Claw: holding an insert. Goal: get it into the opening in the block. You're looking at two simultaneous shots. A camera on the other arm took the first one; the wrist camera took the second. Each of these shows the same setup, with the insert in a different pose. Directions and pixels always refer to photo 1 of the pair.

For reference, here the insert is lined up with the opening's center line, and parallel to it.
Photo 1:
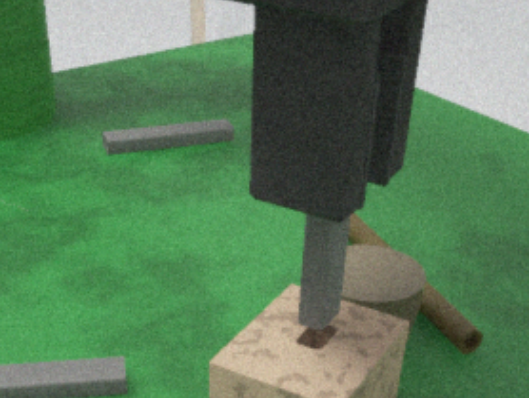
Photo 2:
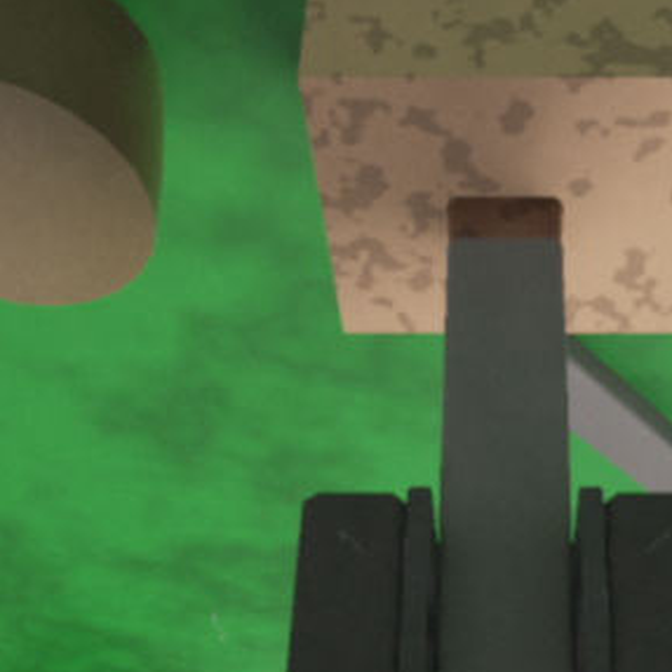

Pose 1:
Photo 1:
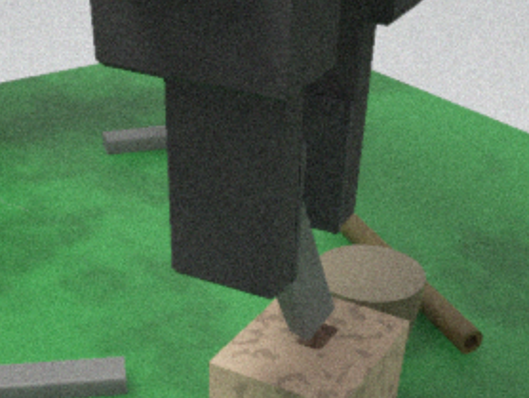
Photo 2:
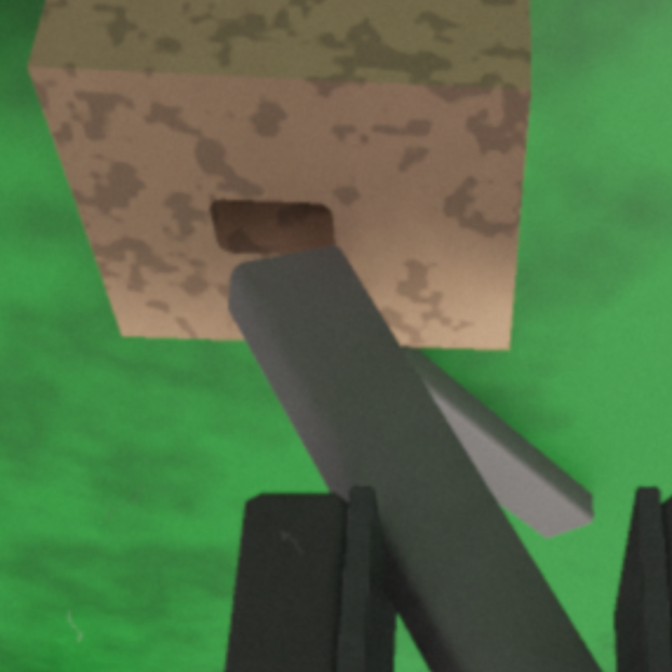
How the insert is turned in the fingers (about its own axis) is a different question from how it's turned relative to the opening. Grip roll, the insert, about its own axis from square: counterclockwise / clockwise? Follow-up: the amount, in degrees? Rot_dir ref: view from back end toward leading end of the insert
clockwise, 17°
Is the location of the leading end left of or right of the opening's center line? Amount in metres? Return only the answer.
left, 0.0018 m
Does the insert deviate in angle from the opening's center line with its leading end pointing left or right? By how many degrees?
right, 13°
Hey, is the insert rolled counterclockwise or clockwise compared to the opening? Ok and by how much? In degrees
clockwise, 13°
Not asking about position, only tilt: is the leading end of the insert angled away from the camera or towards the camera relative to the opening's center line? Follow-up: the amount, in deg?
away, 26°

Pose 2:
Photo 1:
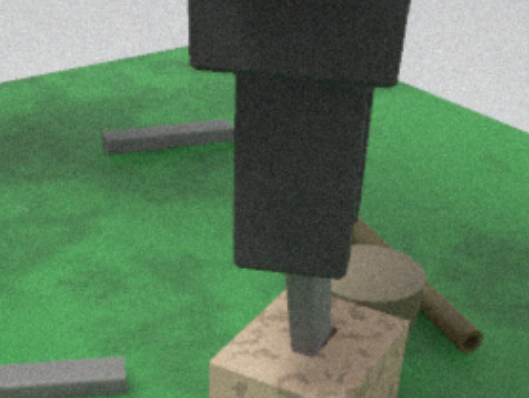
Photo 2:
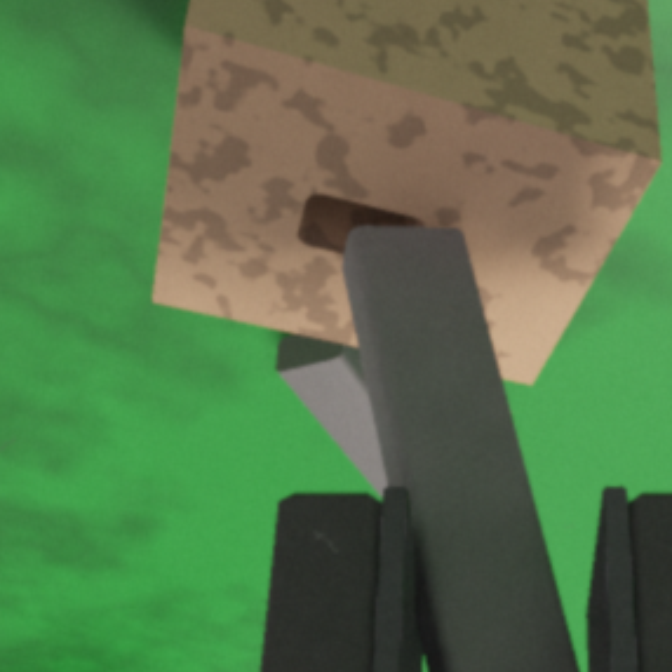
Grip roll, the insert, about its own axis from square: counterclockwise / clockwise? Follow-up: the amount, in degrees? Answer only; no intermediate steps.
clockwise, 16°
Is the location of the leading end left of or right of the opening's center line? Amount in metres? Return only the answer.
left, 0.0014 m
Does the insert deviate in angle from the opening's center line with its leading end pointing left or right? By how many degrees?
right, 6°
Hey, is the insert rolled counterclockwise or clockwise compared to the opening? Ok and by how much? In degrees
counterclockwise, 3°
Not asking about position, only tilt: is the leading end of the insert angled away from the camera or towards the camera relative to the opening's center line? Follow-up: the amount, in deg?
away, 12°

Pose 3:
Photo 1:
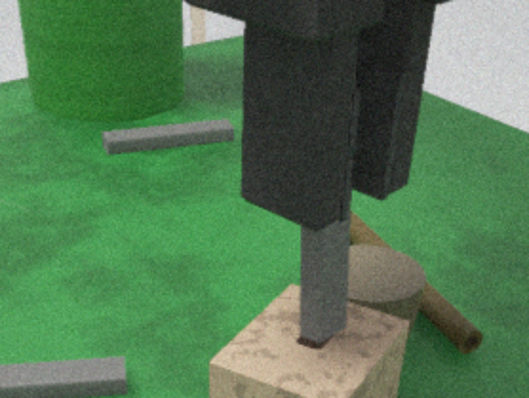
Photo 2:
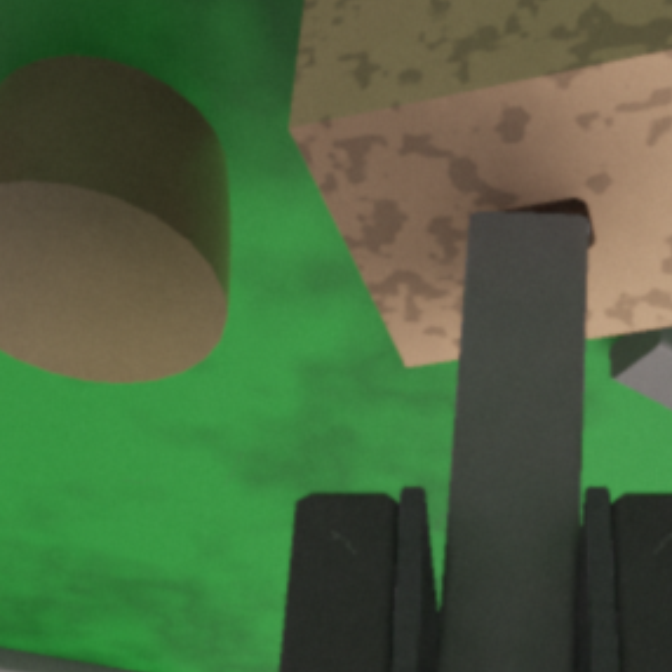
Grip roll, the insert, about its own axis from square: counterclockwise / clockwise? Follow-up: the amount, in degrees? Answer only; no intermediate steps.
0°
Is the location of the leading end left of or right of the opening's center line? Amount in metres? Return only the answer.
right, 0.0014 m
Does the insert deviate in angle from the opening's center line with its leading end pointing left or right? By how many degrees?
right, 4°
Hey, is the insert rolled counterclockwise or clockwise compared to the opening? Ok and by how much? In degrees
clockwise, 14°
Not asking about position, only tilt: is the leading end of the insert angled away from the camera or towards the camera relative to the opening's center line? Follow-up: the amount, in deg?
towards, 7°

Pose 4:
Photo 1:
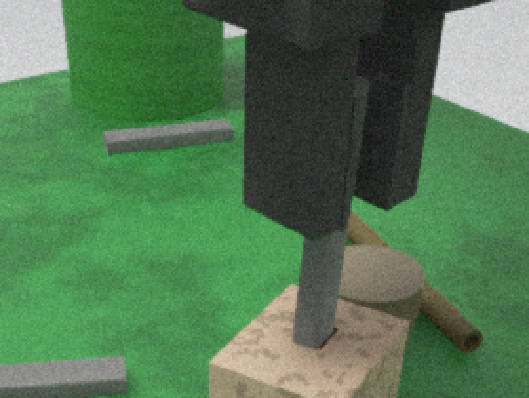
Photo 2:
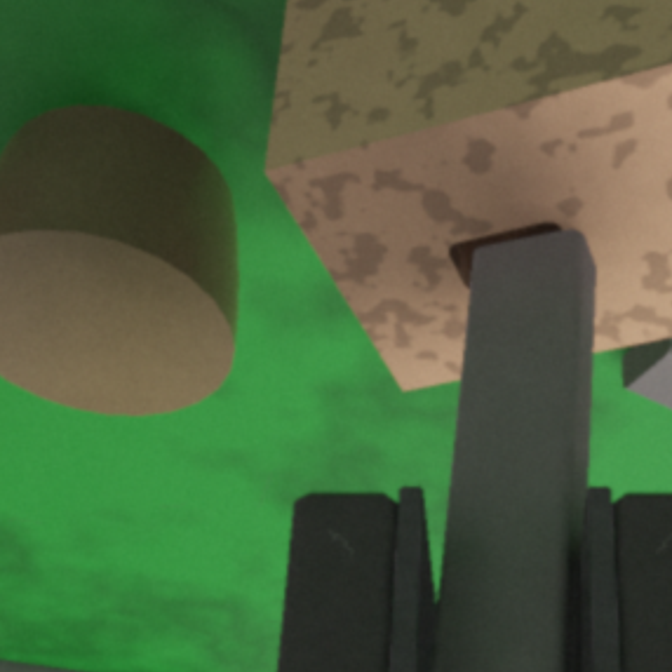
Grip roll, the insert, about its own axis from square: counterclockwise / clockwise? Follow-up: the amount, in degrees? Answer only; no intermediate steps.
counterclockwise, 19°
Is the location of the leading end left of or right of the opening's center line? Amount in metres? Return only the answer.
left, 0.0012 m
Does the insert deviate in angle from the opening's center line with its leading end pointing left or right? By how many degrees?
left, 2°
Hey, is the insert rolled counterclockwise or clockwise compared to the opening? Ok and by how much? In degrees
counterclockwise, 1°
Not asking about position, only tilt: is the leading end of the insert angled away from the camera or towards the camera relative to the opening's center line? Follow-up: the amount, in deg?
towards, 3°

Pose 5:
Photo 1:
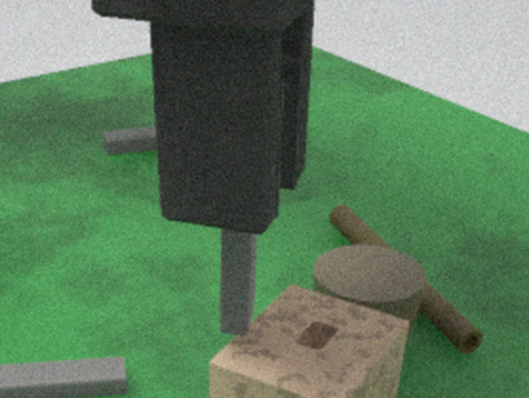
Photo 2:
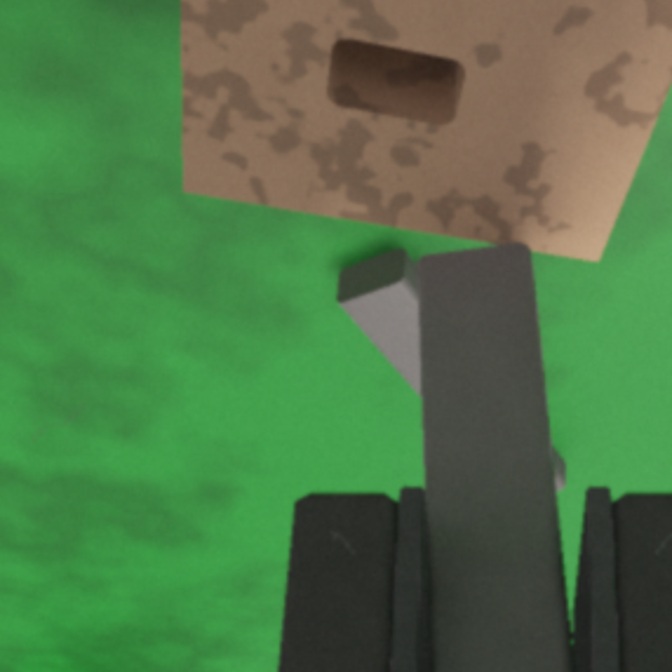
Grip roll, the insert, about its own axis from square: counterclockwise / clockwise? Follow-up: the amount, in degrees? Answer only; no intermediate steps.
counterclockwise, 7°
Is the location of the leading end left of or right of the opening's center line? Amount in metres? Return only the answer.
left, 0.0201 m
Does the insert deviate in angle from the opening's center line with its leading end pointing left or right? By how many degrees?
left, 1°
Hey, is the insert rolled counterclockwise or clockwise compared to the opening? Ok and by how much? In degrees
counterclockwise, 20°
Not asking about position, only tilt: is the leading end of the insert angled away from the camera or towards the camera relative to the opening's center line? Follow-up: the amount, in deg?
away, 4°
